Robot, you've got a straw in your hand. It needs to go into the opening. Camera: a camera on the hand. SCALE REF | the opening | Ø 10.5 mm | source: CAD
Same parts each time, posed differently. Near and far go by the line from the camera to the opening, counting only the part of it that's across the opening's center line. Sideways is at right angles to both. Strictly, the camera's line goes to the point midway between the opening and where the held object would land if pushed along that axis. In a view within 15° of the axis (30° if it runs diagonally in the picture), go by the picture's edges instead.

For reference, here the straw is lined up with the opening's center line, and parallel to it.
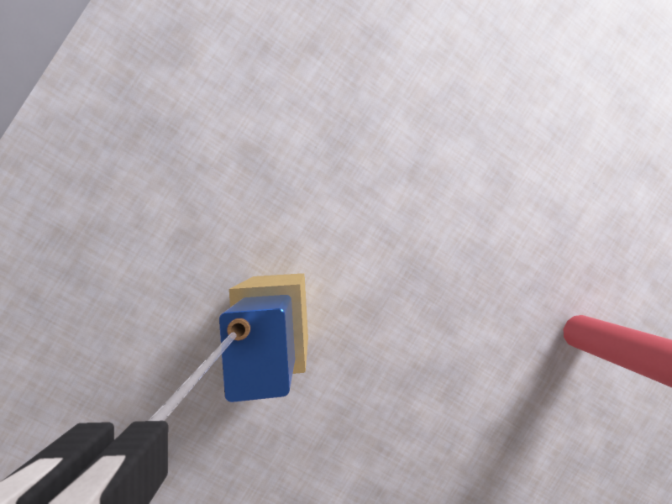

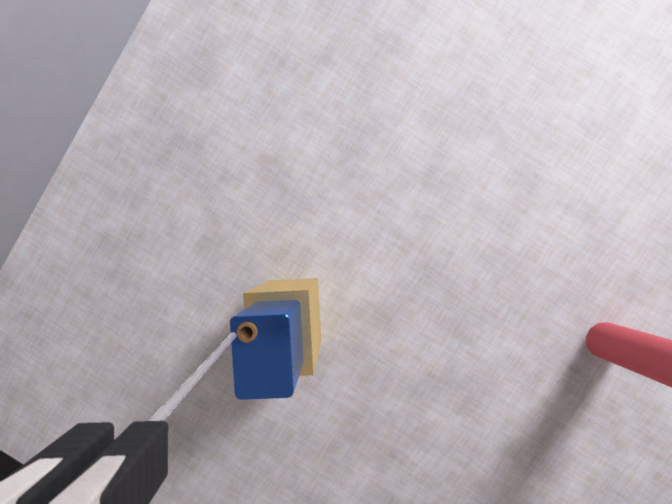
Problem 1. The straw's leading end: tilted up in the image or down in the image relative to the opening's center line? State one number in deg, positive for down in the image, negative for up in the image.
0
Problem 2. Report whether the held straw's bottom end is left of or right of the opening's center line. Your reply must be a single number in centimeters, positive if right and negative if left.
0.1
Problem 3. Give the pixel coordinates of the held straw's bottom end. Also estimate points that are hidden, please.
[233, 335]
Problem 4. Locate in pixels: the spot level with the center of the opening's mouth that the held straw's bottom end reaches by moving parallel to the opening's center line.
[246, 324]
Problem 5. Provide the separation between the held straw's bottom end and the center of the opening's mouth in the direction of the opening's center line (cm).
2.4

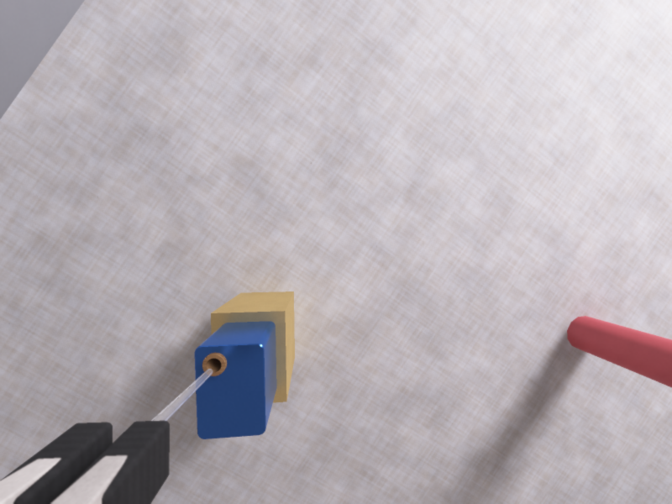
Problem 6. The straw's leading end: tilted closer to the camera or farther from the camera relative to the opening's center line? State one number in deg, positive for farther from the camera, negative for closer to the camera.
16
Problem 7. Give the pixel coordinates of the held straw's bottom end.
[209, 372]
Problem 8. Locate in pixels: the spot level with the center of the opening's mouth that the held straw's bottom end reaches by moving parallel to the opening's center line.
[213, 366]
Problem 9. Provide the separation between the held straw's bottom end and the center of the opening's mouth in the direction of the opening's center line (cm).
0.7

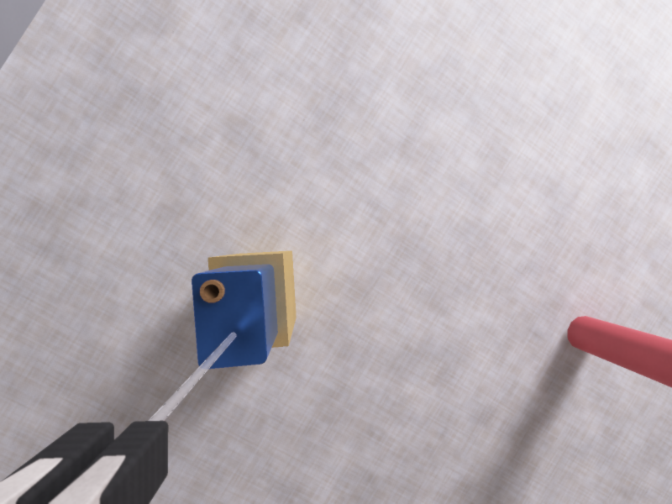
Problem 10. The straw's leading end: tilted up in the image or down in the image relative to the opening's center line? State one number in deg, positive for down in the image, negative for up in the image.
0
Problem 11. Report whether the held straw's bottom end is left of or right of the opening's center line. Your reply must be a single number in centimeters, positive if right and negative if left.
1.5
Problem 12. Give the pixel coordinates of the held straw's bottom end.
[233, 335]
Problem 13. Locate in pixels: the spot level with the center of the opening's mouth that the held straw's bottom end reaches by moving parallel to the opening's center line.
[234, 334]
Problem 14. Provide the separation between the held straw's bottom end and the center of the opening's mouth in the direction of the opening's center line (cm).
0.3

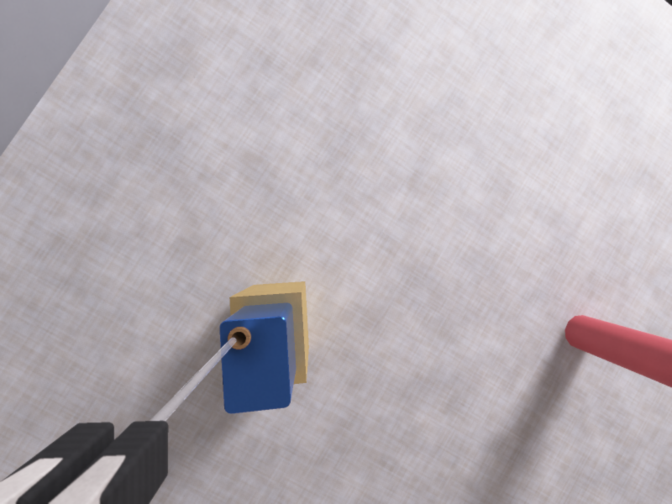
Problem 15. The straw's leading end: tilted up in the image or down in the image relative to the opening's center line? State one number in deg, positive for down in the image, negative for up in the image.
0
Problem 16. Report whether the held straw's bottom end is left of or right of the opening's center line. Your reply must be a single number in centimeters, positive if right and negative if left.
-0.1
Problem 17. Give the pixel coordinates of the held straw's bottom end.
[233, 340]
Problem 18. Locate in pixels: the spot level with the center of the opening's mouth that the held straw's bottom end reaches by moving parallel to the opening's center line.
[236, 336]
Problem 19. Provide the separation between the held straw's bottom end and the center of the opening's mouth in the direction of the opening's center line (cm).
0.8

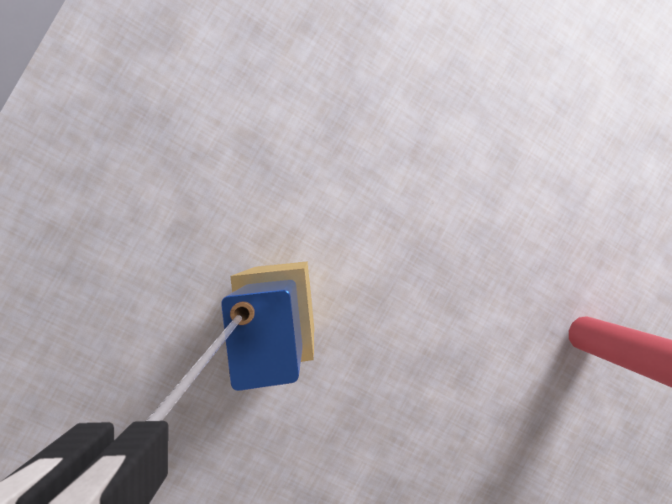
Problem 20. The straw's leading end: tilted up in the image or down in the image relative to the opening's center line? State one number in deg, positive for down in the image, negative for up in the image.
-7
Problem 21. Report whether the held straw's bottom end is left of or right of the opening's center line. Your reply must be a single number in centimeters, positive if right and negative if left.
-0.2
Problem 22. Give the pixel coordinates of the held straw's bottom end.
[238, 318]
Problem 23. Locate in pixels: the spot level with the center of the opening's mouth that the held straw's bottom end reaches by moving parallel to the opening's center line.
[239, 317]
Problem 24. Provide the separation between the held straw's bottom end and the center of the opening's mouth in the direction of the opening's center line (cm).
0.1

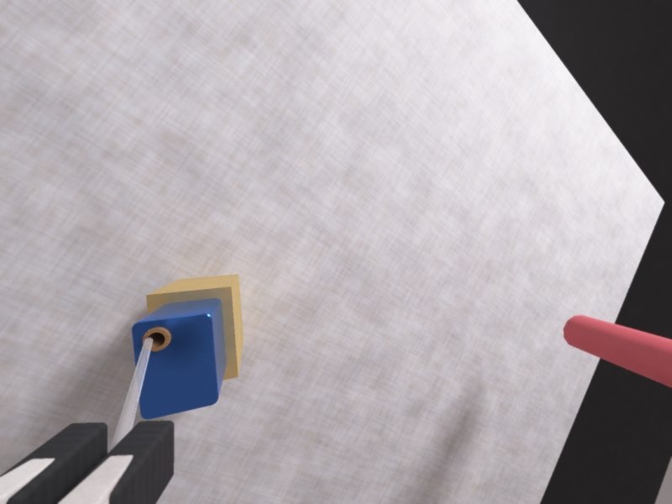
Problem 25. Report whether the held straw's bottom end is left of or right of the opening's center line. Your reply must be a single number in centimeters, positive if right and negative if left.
0.0
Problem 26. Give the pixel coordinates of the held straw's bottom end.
[148, 341]
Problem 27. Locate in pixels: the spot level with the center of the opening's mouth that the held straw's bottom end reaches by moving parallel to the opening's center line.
[155, 334]
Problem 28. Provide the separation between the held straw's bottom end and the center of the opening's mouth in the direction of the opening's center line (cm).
1.1

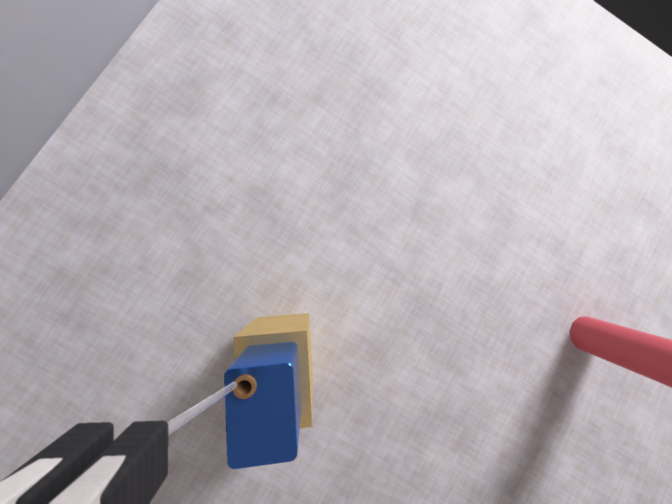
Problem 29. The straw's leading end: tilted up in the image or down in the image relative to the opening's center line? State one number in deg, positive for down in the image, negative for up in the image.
14
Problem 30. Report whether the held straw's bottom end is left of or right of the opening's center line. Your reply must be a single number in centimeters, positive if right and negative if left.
-0.5
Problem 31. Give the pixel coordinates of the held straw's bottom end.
[233, 385]
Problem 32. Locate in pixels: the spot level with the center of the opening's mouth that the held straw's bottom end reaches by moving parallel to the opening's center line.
[236, 381]
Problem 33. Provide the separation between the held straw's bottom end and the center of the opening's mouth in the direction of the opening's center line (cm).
0.6
